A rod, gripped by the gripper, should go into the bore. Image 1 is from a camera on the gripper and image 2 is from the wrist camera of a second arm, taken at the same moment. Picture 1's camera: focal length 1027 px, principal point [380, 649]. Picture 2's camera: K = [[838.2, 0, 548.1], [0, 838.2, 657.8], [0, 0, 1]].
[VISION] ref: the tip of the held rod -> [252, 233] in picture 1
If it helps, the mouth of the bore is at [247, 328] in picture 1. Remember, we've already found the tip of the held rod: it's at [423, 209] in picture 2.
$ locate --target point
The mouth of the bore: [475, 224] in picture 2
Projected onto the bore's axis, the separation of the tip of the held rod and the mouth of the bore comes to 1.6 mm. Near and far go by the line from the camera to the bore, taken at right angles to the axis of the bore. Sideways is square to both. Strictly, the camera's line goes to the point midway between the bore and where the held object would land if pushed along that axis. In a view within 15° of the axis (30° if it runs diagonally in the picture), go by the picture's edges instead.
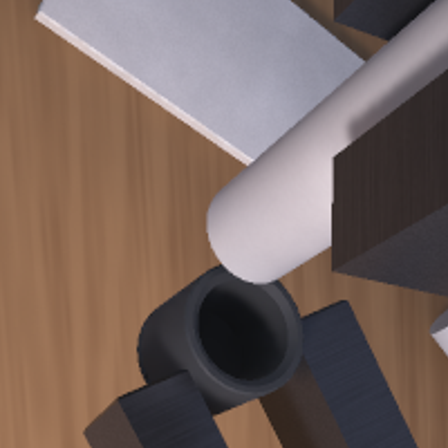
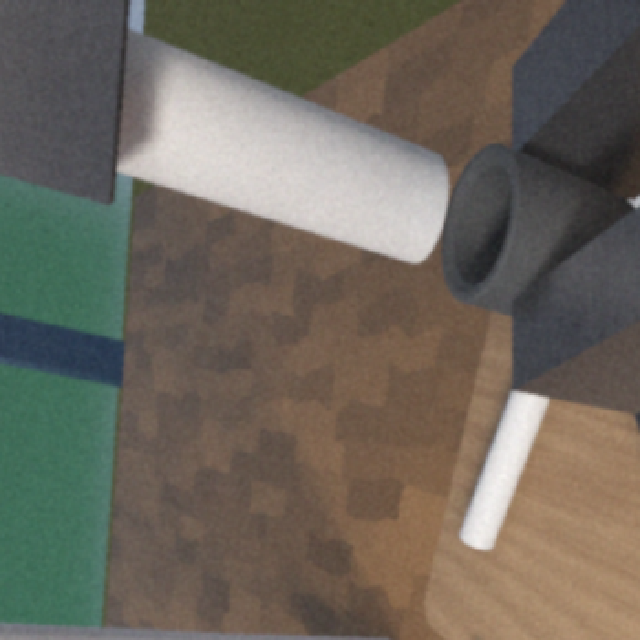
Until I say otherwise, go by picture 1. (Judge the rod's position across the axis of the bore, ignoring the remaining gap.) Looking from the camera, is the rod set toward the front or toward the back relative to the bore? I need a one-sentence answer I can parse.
It is set toward the back.

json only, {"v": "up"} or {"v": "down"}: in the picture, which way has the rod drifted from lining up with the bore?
{"v": "up"}

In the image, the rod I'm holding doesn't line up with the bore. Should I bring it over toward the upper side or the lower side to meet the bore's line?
lower
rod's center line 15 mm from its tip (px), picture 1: [294, 201]
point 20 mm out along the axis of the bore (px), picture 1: [303, 296]
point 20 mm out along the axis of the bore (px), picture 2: [346, 177]
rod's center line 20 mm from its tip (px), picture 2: [299, 165]
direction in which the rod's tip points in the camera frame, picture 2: [0.80, 0.00, 0.59]
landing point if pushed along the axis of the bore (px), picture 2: [432, 212]
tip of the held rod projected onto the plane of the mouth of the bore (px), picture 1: [248, 236]
